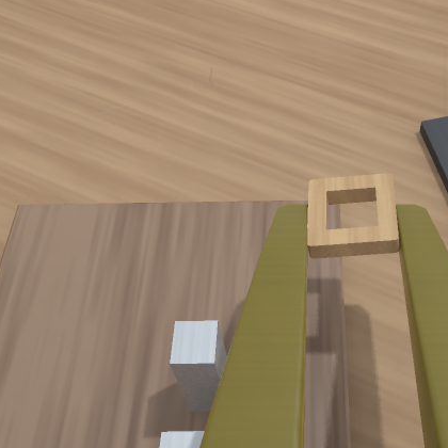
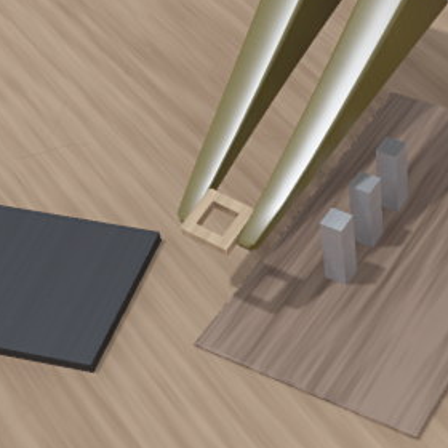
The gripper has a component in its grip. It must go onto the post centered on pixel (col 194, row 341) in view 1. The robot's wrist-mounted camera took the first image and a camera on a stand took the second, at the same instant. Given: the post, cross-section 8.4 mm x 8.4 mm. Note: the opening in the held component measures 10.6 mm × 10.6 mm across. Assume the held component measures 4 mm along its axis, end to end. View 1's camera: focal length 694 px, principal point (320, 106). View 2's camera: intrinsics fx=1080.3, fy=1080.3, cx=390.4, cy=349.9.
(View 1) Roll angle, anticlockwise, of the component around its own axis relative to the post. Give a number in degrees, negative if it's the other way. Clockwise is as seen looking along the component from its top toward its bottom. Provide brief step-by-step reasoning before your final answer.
Across its bottom, its midline runs from (310, 225) to (396, 218)
Matched to the post, that would run from (310, 225) to (396, 217)
So it's rolled about 1° clockwise
Final answer: -1
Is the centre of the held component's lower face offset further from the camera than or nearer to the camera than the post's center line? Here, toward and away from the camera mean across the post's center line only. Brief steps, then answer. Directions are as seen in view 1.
View 1: bottom at (353, 221), post at (194, 341)
View 2: bottom at (219, 225), post at (336, 219)
Let g be the gap along the axis, d the offset away from view 1's camera, and s the offset to the right in view 1
s ≈ 34.1 mm
In view 1 it looks 10.3 mm out along the axis: 0.41 g + 0.87 d - 0.26 s = 10.3
In view 2 it looks 1.3 mm out along the axis: 0.7 g - 0.63 d + 0.32 s = 1.3
Solving: g = 4.3 mm, d = 20.0 mm
Final answer: further
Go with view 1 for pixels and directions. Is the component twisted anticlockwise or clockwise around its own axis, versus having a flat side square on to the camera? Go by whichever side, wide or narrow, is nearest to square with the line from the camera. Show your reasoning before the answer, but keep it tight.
Across its bottom, its midline runs from (310, 225) to (396, 218)
Square to the camera, that would run from (310, 227) to (396, 215)
So it's rolled about 5° clockwise
Final answer: clockwise
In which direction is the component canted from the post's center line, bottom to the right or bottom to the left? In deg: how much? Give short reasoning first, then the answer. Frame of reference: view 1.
Bottom at (353, 221)
10 mm back along its center line: (348, 189)
If it were straight, that would be at (355, 195)
The difference has a component of 5.5 px to the left
At about 4.94 px/mm, that's 5.5 / 4.94 = 1.1 mm
Its top leans asin(1.1 / 10) = 6° that way, so its bottom points to the right
Final answer: right, 6 degrees
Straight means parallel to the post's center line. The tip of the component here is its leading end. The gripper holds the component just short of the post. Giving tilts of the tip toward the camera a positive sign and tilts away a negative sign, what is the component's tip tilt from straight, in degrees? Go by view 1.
+10°
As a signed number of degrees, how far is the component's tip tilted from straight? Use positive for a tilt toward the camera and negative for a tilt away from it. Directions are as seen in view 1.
+10°
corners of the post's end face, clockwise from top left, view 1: (175, 321), (217, 320), (214, 363), (169, 363)
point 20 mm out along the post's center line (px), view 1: (178, 295)
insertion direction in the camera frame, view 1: [0.00, 0.66, 0.75]
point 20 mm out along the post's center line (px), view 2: (332, 176)
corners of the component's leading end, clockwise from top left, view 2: (211, 194), (256, 216), (227, 257), (181, 234)
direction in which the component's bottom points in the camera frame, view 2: [-0.02, 0.44, 0.90]
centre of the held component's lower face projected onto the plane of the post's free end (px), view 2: (221, 234)
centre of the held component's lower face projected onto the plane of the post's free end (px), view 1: (352, 232)
